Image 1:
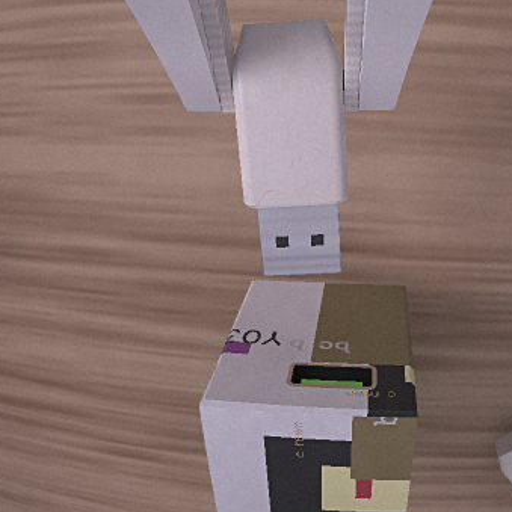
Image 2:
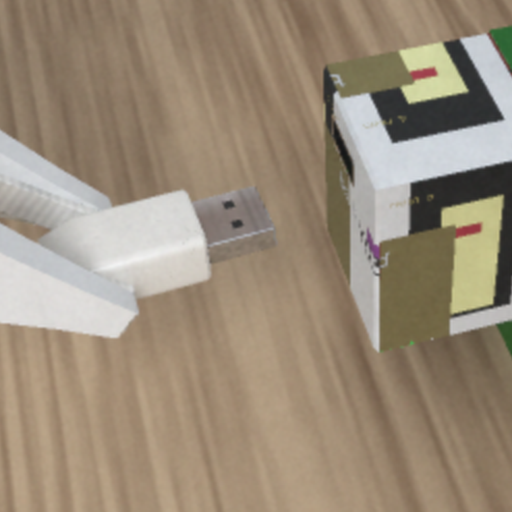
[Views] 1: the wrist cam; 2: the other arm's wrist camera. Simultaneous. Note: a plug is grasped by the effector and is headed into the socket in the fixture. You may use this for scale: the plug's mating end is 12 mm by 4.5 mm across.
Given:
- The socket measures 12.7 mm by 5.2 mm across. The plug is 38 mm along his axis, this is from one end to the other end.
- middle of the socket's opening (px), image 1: (332, 375)
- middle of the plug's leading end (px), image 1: (303, 269)
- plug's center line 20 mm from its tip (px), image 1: (293, 143)
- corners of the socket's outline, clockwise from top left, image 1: (294, 364), (372, 368), (372, 387), (290, 383)
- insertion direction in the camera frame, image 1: [0.00, 0.94, 0.34]
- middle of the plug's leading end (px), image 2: (266, 215)
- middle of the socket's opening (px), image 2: (343, 150)
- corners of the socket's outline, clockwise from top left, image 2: (332, 116), (353, 163), (353, 185), (333, 137)
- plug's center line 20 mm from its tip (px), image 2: (152, 245)
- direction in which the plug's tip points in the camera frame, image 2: [0.93, -0.24, 0.28]
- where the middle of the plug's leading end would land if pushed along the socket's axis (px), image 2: (351, 197)
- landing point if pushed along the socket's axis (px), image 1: (304, 351)
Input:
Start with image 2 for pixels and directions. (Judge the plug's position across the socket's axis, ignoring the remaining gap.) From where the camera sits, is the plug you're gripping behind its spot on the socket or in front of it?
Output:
Behind
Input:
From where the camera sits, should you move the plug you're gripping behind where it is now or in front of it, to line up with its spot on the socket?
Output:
In front
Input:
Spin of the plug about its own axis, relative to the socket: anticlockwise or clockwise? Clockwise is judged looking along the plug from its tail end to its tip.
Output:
anticlockwise
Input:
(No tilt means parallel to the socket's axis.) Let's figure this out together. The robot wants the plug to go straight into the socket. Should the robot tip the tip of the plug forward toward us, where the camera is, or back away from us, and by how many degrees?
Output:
Forward toward us, 2.0 degrees.
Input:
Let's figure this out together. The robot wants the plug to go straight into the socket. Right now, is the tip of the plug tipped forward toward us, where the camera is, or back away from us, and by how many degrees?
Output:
Back away from us, 2.0 degrees.
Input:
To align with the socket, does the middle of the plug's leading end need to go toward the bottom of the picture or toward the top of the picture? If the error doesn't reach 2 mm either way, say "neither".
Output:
up
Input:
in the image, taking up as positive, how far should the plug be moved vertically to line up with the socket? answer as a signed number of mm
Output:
+8 mm
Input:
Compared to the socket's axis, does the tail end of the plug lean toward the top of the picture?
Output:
no
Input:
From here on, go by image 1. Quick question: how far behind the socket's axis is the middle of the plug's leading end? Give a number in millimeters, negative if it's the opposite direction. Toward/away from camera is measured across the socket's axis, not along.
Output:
7
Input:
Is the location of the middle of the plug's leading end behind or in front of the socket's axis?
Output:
behind
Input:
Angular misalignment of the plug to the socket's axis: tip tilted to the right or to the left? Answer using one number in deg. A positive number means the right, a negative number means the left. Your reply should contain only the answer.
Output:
3.2
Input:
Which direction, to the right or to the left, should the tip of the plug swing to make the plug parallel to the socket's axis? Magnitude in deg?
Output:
3.2° left
